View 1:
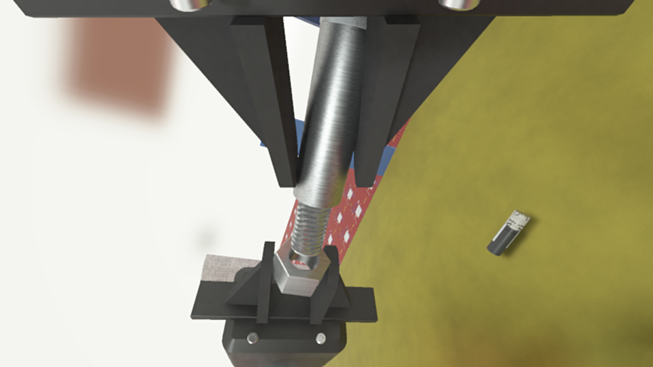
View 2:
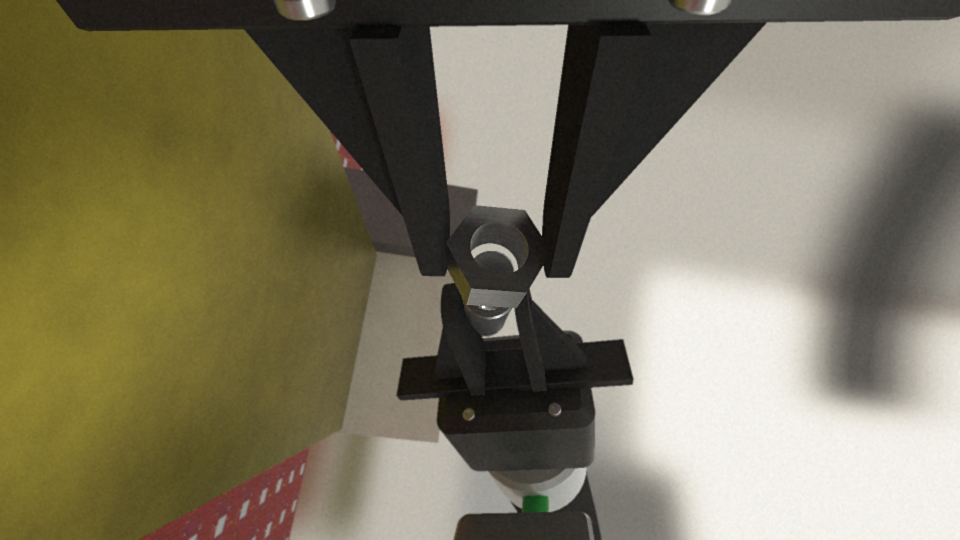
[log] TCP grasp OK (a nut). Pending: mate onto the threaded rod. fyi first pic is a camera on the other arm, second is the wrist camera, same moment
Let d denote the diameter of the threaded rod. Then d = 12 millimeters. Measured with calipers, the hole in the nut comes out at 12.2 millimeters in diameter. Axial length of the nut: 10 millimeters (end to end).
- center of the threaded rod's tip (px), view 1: [306, 246]
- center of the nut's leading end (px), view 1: [304, 256]
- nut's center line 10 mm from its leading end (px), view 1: [297, 272]
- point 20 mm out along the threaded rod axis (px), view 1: [298, 285]
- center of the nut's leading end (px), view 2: [491, 267]
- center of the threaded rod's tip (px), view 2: [491, 273]
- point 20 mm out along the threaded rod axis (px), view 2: [494, 247]
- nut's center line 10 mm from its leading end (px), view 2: [499, 247]
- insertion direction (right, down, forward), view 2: [0.00, 0.26, 0.97]
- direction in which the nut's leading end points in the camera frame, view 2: [-0.13, 0.40, 0.91]
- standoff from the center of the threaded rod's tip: 5.0 mm
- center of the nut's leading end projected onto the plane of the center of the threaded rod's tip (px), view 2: [491, 272]
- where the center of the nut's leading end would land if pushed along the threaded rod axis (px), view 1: [306, 246]

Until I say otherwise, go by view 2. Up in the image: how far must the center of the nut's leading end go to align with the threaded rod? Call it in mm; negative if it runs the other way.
-0.1

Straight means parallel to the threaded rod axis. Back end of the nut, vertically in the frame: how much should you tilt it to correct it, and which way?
9°, down

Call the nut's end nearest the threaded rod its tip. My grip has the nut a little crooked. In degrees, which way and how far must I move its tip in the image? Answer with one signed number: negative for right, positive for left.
-7°

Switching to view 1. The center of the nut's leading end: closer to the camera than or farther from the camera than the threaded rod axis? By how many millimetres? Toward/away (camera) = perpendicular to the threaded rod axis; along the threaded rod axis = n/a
farther, 0.1 mm
